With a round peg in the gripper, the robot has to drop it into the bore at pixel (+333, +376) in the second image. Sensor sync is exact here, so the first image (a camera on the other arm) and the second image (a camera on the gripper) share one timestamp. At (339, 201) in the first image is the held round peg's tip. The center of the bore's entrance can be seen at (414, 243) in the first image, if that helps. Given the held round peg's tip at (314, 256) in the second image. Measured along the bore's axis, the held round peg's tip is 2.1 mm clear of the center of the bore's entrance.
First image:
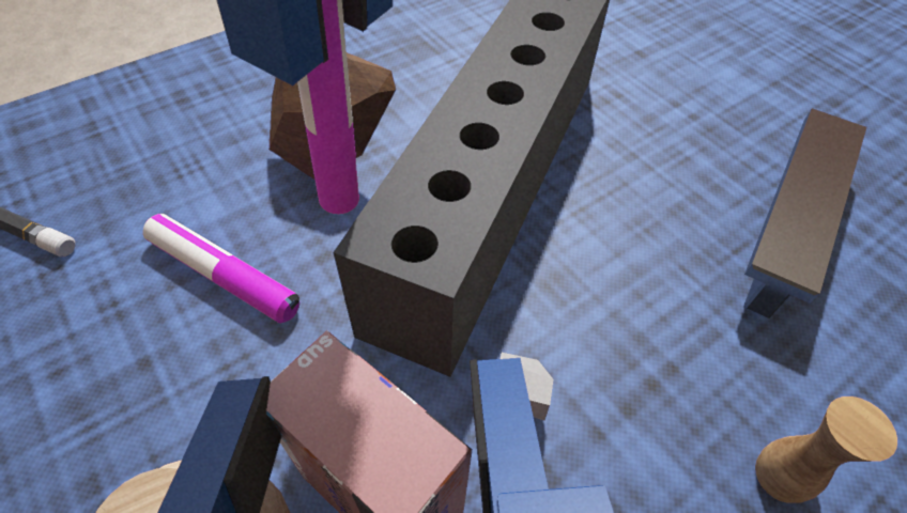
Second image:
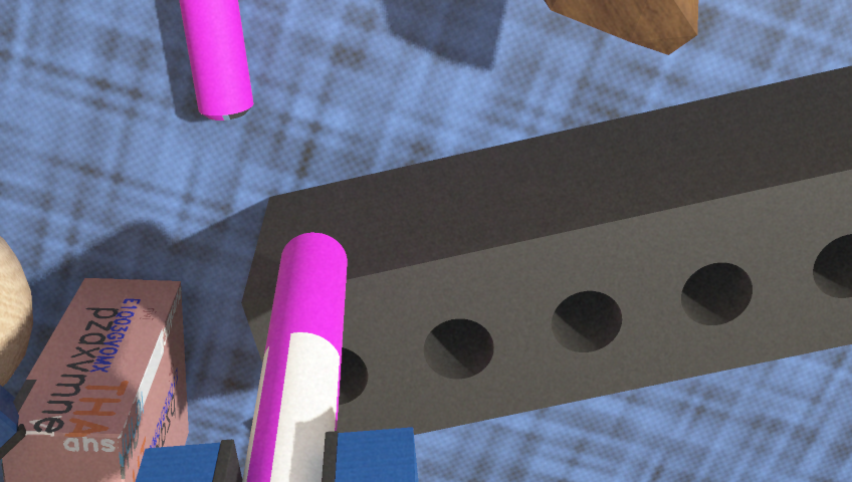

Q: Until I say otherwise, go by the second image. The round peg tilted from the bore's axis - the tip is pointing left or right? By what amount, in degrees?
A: left, 0.6 deg

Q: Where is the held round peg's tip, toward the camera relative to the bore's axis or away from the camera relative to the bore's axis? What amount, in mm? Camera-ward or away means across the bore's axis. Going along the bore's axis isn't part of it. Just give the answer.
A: toward, 31.4 mm

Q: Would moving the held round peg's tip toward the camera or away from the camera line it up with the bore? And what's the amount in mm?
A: away, 31.4 mm

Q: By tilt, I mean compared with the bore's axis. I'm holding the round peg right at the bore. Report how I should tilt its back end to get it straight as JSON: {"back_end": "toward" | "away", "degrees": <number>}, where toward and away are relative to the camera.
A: {"back_end": "toward", "degrees": 4.0}

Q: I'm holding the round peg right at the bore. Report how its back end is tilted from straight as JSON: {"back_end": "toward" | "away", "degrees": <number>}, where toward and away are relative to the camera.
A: {"back_end": "away", "degrees": 4.0}

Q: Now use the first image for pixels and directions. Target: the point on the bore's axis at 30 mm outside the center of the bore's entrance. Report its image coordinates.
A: (411, 183)

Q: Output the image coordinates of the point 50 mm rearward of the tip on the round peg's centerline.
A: (324, 91)

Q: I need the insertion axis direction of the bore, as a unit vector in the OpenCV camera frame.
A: [-0.02, 0.59, 0.81]

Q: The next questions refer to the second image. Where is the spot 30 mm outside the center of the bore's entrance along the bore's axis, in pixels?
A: (325, 456)

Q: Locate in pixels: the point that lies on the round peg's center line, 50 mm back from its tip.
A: (297, 402)

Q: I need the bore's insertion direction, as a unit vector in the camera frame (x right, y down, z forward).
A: [-0.03, -0.43, 0.90]

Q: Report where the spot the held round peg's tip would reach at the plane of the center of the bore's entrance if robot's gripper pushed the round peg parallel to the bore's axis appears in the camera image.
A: (315, 252)

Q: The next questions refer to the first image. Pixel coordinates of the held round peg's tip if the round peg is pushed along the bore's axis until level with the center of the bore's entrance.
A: (340, 205)

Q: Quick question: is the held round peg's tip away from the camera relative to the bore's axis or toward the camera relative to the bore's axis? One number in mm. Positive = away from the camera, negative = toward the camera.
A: 21.5
